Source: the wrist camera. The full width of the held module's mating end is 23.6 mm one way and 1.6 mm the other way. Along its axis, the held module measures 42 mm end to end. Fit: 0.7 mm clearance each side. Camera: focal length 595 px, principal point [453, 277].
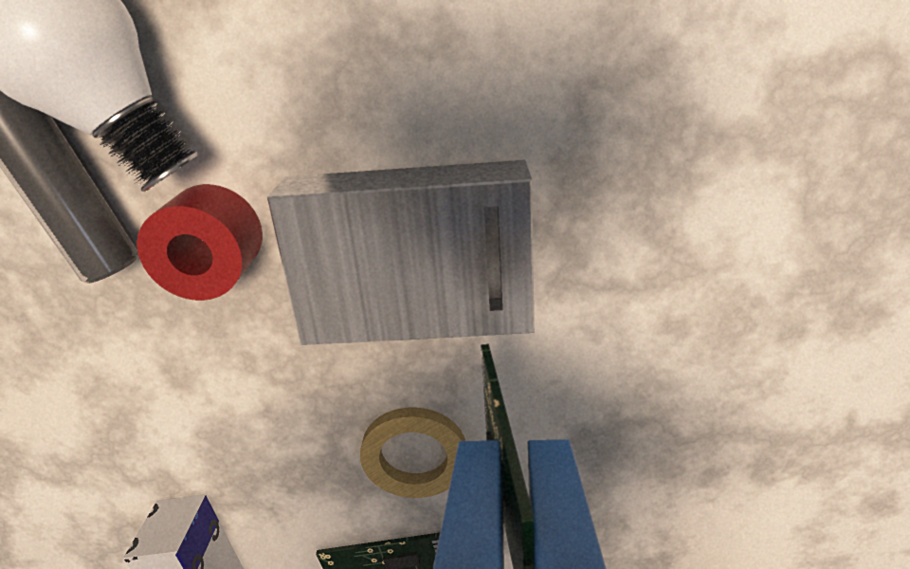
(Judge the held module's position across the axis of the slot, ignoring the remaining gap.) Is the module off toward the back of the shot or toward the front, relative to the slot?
Toward the back

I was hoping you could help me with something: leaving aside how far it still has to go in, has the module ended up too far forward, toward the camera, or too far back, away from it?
back

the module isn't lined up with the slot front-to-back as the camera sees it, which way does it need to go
forward, toward the camera

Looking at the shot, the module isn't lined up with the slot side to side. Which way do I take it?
Right

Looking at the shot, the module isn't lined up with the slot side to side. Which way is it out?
Left

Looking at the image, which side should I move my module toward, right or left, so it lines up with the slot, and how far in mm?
Right, 3.5 mm

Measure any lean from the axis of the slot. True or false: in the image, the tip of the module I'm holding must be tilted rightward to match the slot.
True

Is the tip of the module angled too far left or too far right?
Too far left
